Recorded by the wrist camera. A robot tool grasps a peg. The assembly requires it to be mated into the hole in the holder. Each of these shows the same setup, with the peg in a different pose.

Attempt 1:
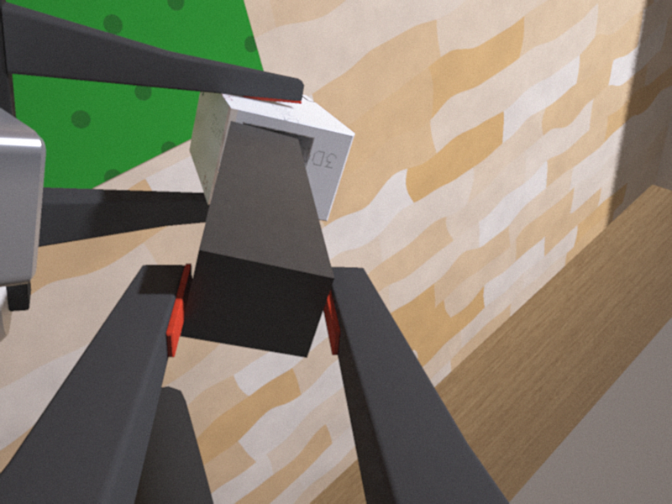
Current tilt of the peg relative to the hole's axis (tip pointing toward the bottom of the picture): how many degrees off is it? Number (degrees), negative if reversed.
+4.2
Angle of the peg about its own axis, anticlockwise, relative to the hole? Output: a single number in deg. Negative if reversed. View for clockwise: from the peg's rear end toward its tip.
-0.3
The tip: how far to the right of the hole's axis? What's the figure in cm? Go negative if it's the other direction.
-0.54
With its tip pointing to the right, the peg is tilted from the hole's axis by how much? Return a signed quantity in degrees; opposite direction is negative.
+12.4
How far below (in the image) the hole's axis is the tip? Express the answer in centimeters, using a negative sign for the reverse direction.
-0.40

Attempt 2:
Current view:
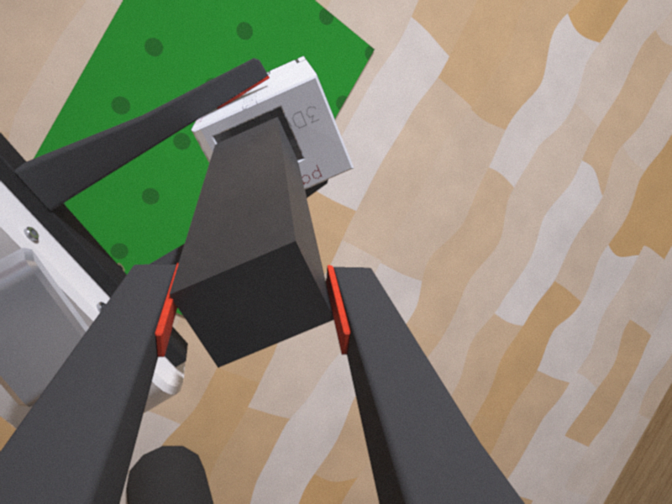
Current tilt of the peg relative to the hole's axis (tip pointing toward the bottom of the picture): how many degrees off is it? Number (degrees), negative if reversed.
-0.1
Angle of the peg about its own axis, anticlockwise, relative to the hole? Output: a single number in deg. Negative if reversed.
0.0
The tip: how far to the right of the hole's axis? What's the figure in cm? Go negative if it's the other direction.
-0.05
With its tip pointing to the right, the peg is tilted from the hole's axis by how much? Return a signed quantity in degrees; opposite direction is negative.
-0.1
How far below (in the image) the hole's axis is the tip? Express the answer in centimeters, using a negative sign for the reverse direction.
-0.06
